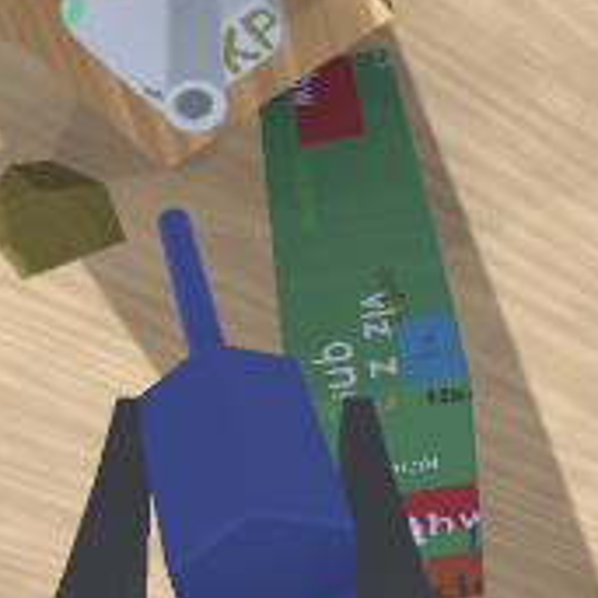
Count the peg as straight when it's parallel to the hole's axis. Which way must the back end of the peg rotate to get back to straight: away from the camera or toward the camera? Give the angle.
Away from the camera, 8°

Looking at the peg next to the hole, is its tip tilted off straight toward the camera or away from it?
Its tip is tilted off away from the camera.

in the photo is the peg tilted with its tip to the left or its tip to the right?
left

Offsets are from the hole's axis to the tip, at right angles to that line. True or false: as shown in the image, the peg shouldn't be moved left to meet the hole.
True

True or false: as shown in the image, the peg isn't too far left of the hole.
False
